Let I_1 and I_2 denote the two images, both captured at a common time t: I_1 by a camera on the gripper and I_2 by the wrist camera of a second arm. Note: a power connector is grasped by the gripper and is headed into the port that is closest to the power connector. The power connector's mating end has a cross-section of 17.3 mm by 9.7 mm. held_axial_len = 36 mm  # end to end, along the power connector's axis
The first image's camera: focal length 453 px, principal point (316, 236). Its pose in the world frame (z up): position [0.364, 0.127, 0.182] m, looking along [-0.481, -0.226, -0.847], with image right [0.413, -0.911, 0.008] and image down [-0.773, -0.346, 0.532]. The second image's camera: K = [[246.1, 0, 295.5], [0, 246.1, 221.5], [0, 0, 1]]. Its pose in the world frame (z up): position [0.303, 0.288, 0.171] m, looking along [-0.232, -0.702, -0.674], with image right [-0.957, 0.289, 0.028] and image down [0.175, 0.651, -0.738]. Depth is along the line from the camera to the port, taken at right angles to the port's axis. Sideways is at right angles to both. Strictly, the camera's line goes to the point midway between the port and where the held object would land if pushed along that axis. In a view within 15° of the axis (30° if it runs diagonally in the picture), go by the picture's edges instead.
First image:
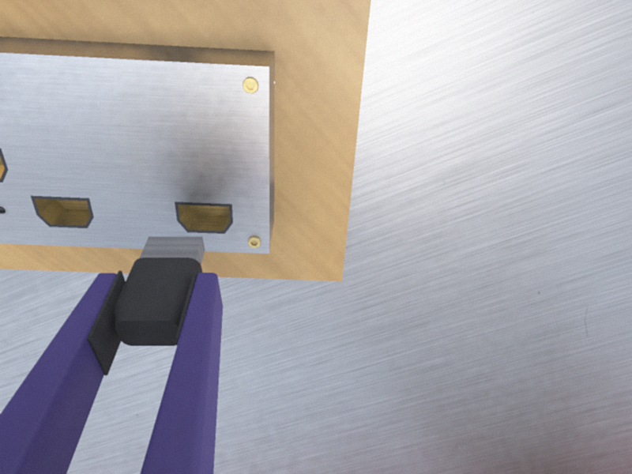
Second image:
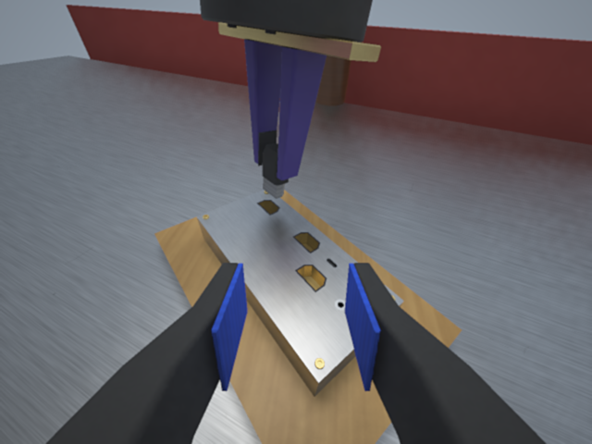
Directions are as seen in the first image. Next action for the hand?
Swing the power connector's back end 4° left and 6° towards the camera, pivoting on its leading end. Twist it 2° clockwise, as seen from its back end. Move the power connector 4 mm right and 4 mm towards the camera. Then push it straight in.
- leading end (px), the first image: (178, 247)
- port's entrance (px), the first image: (204, 218)
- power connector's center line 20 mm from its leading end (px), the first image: (163, 291)
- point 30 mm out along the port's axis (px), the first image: (185, 267)
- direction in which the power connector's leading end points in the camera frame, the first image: [-0.01, -0.63, 0.78]
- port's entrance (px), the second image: (269, 206)
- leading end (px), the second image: (274, 192)
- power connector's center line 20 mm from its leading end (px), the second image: (275, 169)
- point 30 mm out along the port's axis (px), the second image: (267, 175)
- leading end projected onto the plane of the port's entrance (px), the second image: (274, 208)
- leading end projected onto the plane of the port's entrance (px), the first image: (189, 221)

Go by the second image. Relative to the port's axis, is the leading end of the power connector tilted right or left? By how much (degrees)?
5° left
